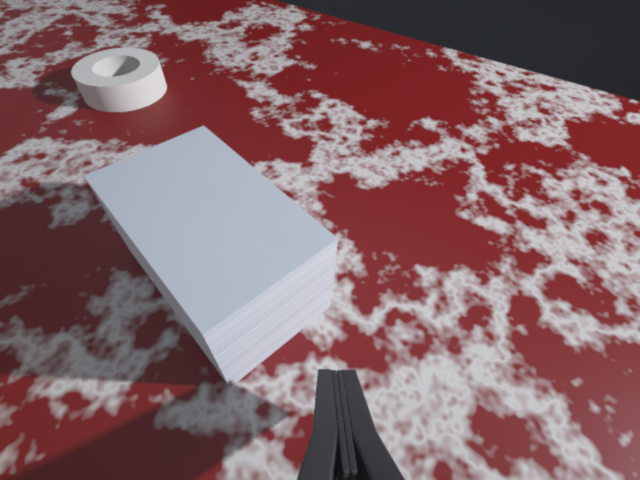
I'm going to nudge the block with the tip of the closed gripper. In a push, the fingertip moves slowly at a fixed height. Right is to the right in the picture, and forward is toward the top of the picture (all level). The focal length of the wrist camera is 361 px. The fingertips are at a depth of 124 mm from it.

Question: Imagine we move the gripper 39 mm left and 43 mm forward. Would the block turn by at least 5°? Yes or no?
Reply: No
